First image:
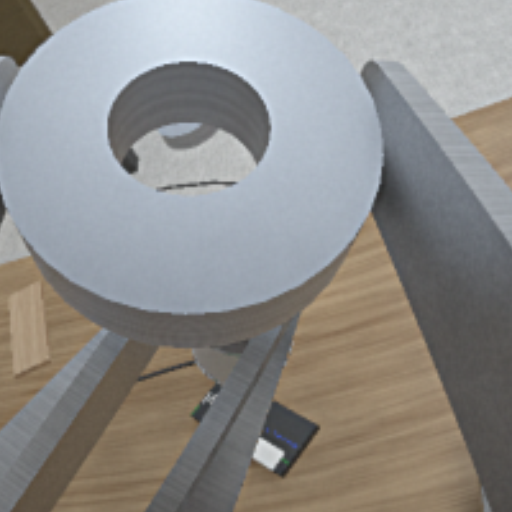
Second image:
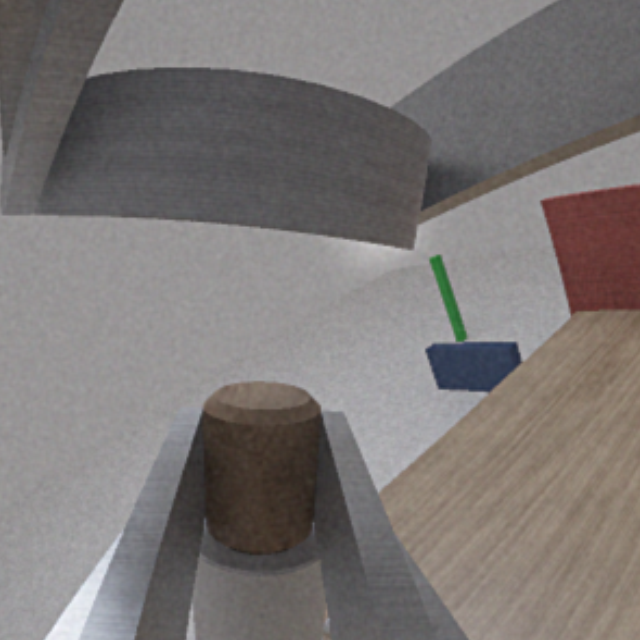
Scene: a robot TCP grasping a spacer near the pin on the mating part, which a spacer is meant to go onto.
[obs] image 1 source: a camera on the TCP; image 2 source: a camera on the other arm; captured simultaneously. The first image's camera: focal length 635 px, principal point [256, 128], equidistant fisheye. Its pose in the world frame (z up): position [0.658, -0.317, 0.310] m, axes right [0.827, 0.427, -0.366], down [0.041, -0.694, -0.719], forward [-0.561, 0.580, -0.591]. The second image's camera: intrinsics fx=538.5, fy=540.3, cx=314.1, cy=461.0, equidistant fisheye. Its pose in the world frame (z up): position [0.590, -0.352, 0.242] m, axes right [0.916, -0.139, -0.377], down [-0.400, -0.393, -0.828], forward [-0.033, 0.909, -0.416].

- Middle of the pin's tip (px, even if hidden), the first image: [242, 249]
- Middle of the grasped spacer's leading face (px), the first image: [188, 181]
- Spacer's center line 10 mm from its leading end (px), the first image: [188, 148]
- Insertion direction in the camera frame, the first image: [-0.03, 0.62, 0.78]
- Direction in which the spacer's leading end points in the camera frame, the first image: [-0.09, 0.58, 0.81]
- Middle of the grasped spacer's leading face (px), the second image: [224, 224]
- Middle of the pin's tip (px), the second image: [262, 394]
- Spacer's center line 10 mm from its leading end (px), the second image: [232, 161]
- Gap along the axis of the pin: 29.4 mm
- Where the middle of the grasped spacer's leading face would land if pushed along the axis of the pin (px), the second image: [220, 404]
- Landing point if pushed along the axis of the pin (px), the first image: [197, 259]
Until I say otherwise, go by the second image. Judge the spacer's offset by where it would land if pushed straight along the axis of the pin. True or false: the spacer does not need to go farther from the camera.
False
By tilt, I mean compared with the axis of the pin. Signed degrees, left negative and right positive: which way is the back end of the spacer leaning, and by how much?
+5°
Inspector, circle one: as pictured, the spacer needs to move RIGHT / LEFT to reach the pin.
Right
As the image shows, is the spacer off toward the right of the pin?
No
